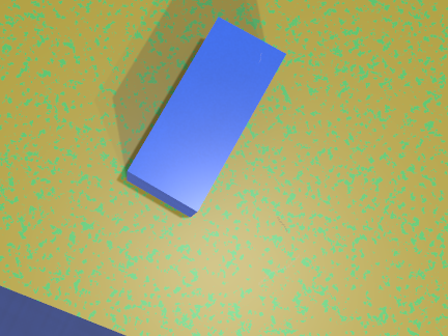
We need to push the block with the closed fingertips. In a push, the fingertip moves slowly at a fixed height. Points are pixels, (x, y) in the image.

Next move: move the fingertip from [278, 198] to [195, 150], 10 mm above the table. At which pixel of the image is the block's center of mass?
[204, 119]

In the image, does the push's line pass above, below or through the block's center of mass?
Below it

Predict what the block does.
It slides, and turns clockwise by about 35° (seen from above).
